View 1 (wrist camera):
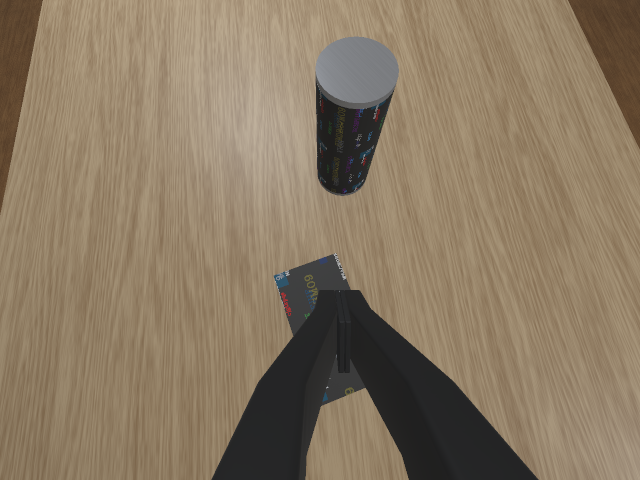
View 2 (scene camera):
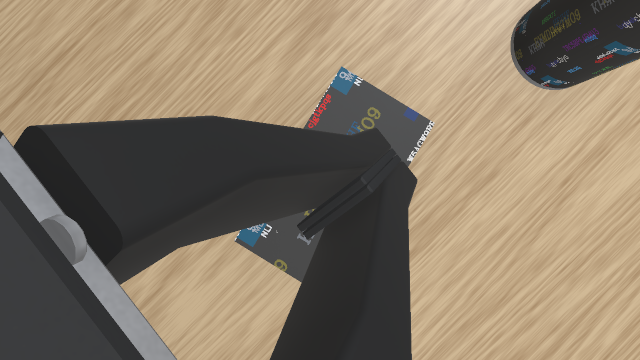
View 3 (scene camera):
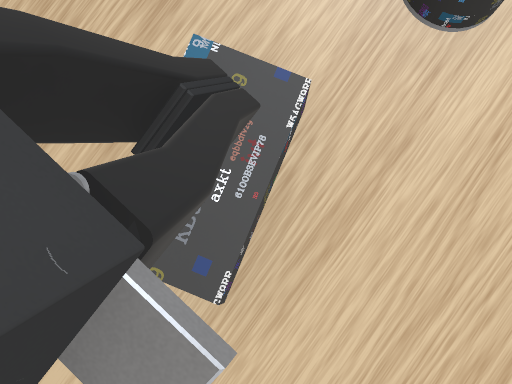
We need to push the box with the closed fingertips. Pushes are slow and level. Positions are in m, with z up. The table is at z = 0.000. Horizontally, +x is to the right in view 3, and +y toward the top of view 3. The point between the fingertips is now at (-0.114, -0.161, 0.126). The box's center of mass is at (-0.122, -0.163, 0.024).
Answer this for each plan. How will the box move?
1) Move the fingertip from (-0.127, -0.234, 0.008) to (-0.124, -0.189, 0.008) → It slides along with almost no turn.
